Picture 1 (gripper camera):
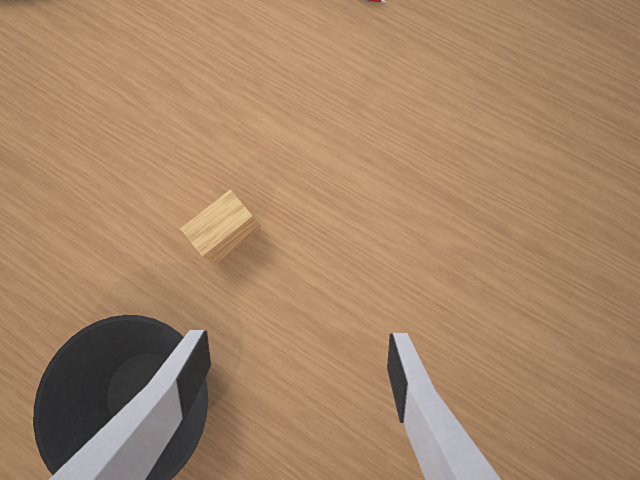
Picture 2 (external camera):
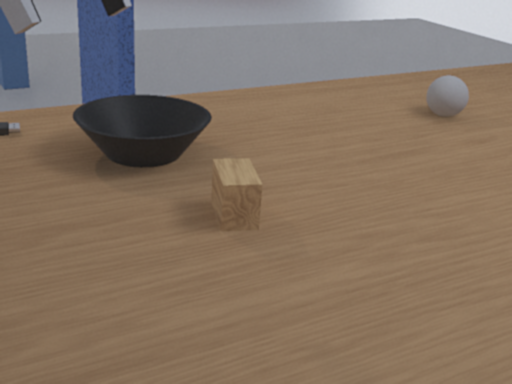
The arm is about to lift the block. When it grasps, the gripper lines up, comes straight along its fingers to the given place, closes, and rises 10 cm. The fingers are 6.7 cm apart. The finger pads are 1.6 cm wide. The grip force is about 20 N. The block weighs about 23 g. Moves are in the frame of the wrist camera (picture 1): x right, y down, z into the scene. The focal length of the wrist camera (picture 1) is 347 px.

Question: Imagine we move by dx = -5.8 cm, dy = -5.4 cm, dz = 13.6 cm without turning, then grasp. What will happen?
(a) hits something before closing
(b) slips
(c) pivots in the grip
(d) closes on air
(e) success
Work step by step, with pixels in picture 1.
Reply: Open fingertips: [190, 222] and [276, 223]
Their height above the table: 0.9 cm
Way in: clear.
The fingers overlap it by 3.3 cm from their tips.
Width at the pads: 4.9 cm
Once gripped, the pads press on it head-on.
Weight: about 23 g
Center of mass: [223, 227]
The pads can hold that.
Answer: e

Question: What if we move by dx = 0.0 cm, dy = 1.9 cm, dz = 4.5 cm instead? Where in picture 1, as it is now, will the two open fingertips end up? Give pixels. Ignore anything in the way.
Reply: [237, 357] and [370, 359]

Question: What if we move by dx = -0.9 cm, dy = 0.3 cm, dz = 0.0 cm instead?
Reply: [186, 355] and [365, 358]
